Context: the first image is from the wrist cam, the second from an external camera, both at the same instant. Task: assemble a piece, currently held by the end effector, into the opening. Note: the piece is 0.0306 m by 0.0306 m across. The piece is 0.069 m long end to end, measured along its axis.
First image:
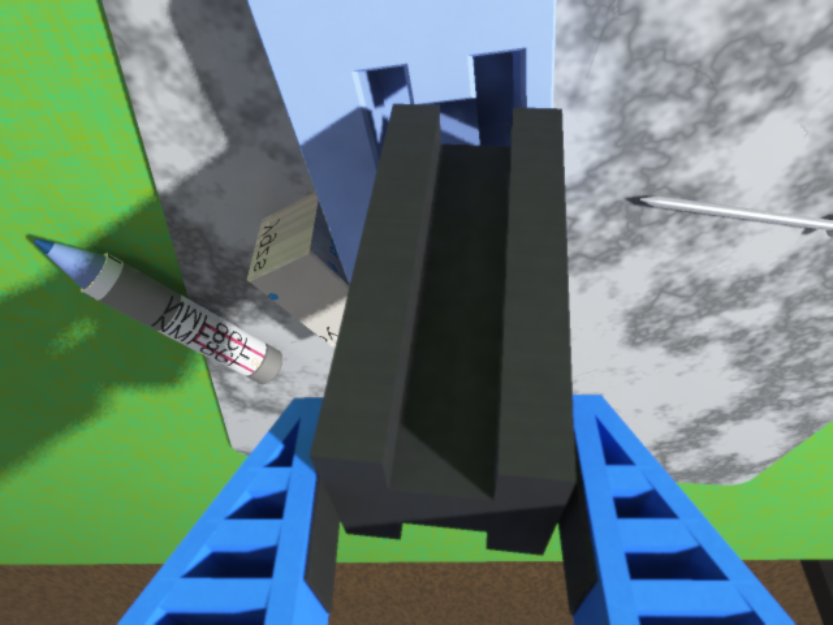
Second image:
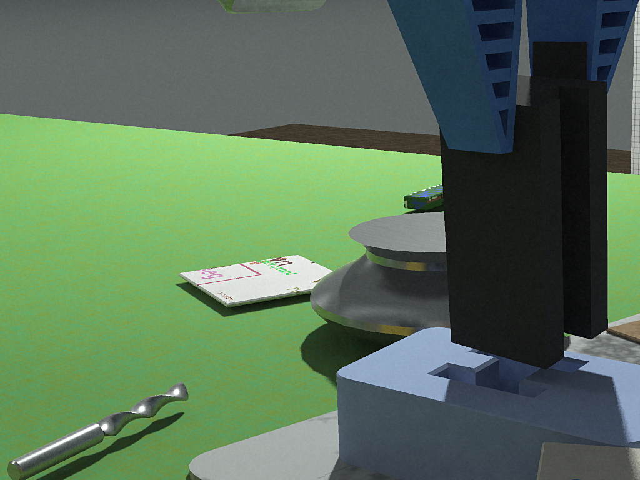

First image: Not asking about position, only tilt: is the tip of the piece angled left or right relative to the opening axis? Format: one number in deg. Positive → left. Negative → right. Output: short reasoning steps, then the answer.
Tip at x=473, y=171
50 mm back along its center line: x=453, y=390
If it were straight, that would be at x=488, y=386
The difference has a component of 35.8 px left
At about 6.64 px/mm, that's 35.8 / 6.64 = 5.4 mm
Its rear end leans asin(5.4 / 50) = 6° that way, so its tip points right
Final answer: -6

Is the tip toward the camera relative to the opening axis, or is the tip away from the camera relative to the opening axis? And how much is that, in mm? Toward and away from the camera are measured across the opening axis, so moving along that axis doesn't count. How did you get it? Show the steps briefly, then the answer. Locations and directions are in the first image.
The first image: tip at x=473, y=171, opening at x=446, y=133
The second image: tip at x=529, y=335, opening at x=508, y=367
Let g be the gap along the axis, d the offset away from the first image's camera, and s the offset to the right in the first image
s ≈ 5.1 mm
In the first image it looks 7.6 mm out along the axis: 0.58 g + 0.82 d - 0.03 s = 7.6
In the second image it looks 8.9 mm out along the axis: 0.94 g - 0.18 d + 0.29 s = 8.9
Solving: g = 8.5 mm, d = 3.4 mm
Final answer: 3.4 mm away

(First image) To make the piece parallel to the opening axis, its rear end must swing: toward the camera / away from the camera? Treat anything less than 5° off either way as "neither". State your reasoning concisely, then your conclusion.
If it were straight, the piece would be seen about 39° from end-on
It's seen about 41° from end-on
Its rear end leans 41 - 39 = 2° away from the camera, so its tip points toward the camera
Final answer: neither

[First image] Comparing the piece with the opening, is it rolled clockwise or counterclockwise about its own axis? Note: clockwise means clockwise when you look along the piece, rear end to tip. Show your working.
Across its tip, its midline runs from x=398, y=168 to x=551, y=175
Matched to the opening, that would run from x=399, y=174 to x=551, y=168
So it's rolled about 6° clockwise
Final answer: clockwise
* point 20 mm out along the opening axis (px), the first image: x=448, y=198
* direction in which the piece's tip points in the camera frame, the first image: [0.12, -0.80, 0.58]
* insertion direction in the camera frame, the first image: [0.01, -0.79, 0.62]
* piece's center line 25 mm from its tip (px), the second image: x=527, y=250
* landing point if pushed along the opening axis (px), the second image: x=529, y=365
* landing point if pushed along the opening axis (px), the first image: x=472, y=145

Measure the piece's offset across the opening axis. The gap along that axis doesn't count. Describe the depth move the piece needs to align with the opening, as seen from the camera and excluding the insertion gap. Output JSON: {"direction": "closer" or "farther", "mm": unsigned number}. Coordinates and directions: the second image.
{"direction": "closer", "mm": 2.6}
